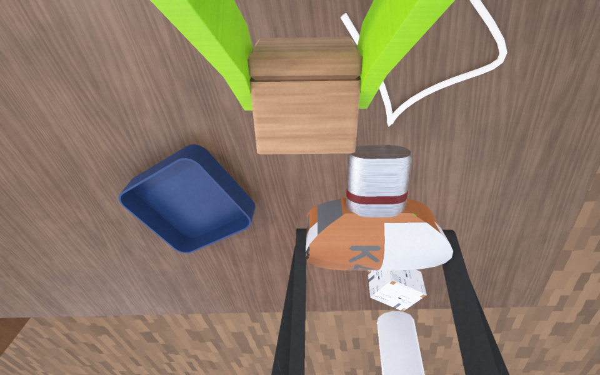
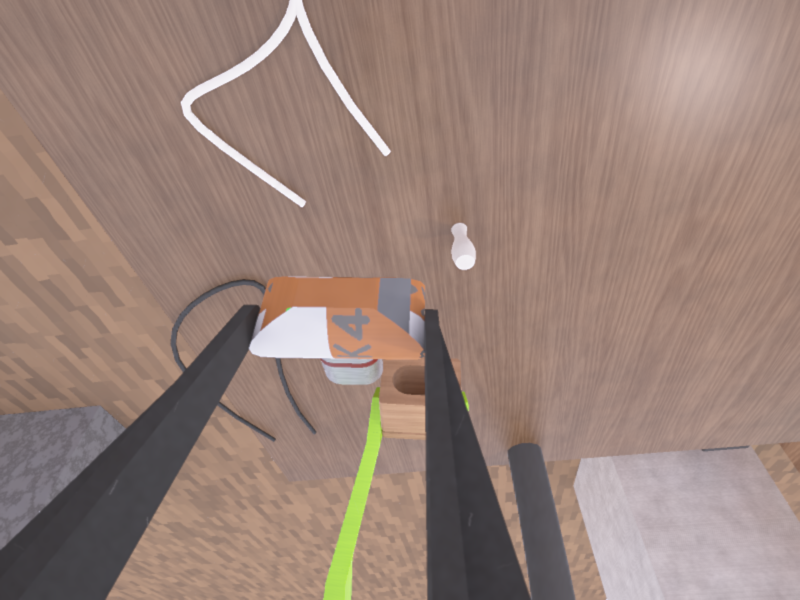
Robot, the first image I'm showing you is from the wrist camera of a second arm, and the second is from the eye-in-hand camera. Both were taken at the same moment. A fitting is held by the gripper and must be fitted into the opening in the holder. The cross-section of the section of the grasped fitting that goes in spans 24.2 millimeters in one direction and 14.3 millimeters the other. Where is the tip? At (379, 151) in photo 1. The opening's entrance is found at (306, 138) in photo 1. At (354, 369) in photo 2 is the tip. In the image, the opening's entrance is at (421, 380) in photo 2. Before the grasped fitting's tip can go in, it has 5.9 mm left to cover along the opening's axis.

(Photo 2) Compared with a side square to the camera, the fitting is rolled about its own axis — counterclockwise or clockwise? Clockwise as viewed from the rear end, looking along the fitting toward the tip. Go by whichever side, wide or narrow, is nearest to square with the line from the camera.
clockwise
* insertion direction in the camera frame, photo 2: [0.00, 0.68, 0.73]
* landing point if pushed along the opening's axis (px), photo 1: (381, 137)
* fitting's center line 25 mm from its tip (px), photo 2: (346, 338)
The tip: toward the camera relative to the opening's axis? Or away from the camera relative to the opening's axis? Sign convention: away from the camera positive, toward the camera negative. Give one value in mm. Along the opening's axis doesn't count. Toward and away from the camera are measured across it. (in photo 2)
3.4
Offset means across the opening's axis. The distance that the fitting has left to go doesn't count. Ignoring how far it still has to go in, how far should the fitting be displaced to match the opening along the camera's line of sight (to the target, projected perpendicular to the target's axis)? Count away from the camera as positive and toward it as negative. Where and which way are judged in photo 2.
-3.4 mm
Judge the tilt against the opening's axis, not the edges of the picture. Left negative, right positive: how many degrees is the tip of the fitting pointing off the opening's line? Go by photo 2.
2°
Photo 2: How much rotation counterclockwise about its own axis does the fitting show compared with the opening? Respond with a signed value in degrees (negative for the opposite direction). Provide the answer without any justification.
1
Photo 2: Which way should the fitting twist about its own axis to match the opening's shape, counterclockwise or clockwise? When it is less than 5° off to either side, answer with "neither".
neither
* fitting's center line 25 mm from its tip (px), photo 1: (375, 208)
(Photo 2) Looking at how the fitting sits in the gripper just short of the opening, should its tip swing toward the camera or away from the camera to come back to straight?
Its tip should swing 6° toward the camera.
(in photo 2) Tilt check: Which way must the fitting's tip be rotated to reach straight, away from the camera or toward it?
The tip must be rotated 6° toward the camera.
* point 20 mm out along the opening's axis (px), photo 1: (306, 183)
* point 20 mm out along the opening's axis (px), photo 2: (422, 352)
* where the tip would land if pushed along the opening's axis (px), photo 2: (355, 377)
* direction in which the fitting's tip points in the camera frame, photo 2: [0.02, 0.60, 0.80]
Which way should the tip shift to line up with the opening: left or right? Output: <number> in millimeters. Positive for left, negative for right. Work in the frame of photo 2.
-27.8
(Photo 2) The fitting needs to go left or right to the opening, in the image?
Right
